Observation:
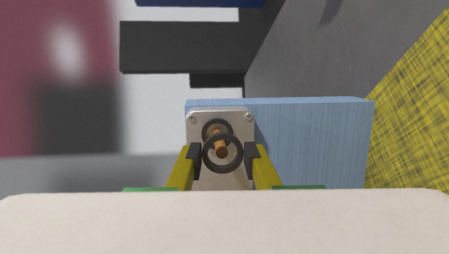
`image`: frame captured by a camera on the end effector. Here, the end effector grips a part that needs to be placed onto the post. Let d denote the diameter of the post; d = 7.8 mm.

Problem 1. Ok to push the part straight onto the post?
Yes. It's lined up and straight, so slide it straight on.
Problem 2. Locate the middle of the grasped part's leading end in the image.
[222, 151]
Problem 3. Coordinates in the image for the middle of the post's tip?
[222, 153]
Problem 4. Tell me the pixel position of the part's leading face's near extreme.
[217, 132]
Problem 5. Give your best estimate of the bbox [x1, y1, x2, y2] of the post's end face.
[216, 147, 228, 158]
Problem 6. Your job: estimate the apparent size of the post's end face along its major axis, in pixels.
12 px
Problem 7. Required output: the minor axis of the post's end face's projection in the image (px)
11 px
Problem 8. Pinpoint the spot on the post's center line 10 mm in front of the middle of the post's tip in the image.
[223, 158]
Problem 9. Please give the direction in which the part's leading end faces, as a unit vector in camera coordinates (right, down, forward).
[-0.10, -0.25, 0.96]
